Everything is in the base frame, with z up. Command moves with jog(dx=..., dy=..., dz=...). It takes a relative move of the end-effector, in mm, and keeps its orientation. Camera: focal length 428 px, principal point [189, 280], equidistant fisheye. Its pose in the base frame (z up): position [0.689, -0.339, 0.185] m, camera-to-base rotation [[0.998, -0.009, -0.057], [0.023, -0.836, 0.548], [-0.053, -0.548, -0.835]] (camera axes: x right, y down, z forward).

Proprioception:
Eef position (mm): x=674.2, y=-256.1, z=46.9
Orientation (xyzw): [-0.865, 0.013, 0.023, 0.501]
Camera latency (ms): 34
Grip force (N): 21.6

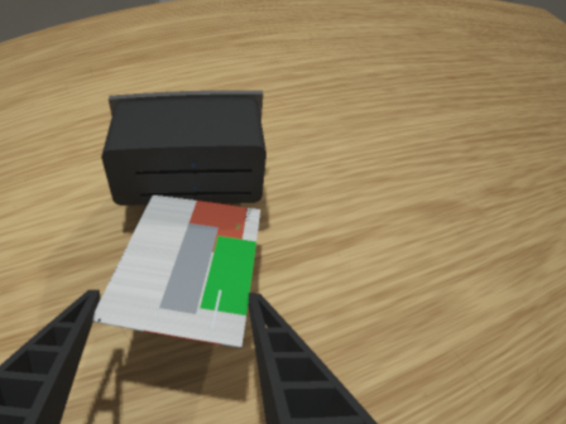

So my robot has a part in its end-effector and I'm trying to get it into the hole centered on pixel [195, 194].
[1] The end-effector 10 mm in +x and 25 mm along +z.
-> jog(dx=10.0, dy=0.0, dz=25.0)
